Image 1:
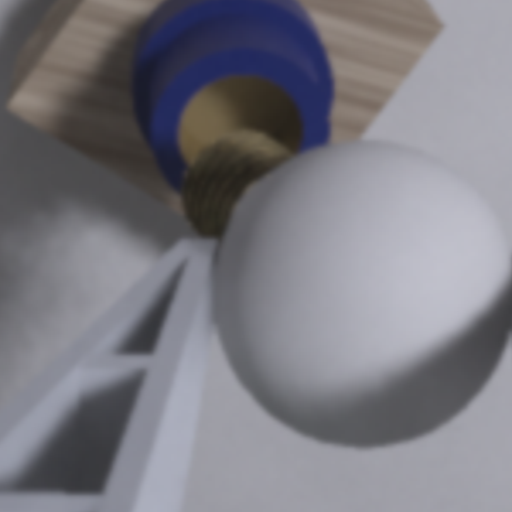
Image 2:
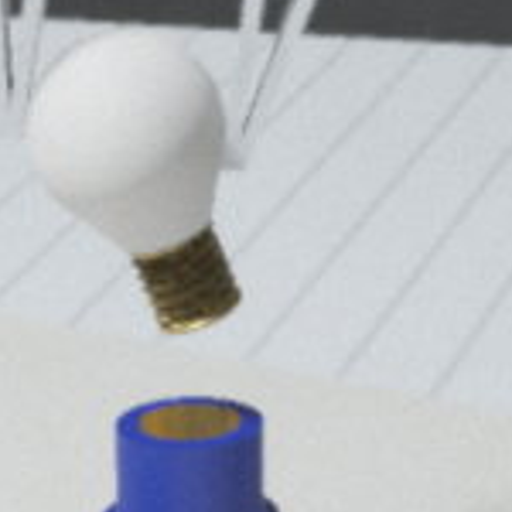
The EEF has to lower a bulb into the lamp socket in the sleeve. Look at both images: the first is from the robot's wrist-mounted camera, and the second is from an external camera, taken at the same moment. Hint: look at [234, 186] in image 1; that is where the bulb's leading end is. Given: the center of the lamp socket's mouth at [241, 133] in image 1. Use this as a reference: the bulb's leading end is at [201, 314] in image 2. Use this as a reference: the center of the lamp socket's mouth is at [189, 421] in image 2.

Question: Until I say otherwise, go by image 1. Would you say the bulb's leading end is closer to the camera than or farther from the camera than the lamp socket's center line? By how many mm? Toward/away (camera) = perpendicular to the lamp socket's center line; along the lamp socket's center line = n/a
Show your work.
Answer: Image 1: leading end at [234, 186], lamp socket at [241, 133]
Image 2: leading end at [201, 314], lamp socket at [189, 421]
Let g be the gap along the axis, d the offset away from image 1's camera, and s the offset to the right in image 1
s ≈ -1.7 mm
In image 1 it looks 5.0 mm out along the axis: 0.36 g + 0.93 d + 0.01 s = 5.0
In image 2 it looks 13.7 mm out along the axis: 0.94 g + 0.35 d - 0.04 s = 13.7
Solving: g = 14.6 mm, d = -0.3 mm
Answer: closer, 0.3 mm
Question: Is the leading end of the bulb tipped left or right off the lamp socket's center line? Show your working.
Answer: Leading end at [234, 186]
30 mm back along its center line: [381, 305]
If it were straight, that would be at [258, 330]
The difference has a component of 127.3 px right
At about 12.3 px/mm, that's 127.3 / 12.3 = 10.3 mm
Its back end leans asin(10.3 / 30) = 20° that way, so its leading end points left
Answer: left
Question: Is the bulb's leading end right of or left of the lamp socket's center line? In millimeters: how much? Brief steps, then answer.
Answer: Leading end at [234, 186], lamp socket at [241, 133]
Gap along the axis ≈ 14.6 mm
Pushed straight in, it lands at [225, 133]
Its miss has a component of 15.7 px left
Scale that way ≈ 9.37 px/mm
Offset = 15.7 / 9.37 = 1.7 mm
Answer: left, 1.7 mm
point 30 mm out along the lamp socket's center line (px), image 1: [264, 252]
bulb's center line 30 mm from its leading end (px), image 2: [117, 107]
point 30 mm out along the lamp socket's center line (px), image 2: [187, 201]
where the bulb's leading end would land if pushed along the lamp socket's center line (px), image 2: [202, 421]
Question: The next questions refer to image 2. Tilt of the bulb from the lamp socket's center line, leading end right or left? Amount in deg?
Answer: right, 20°
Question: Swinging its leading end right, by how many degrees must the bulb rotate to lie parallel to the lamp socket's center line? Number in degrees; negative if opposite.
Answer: -20
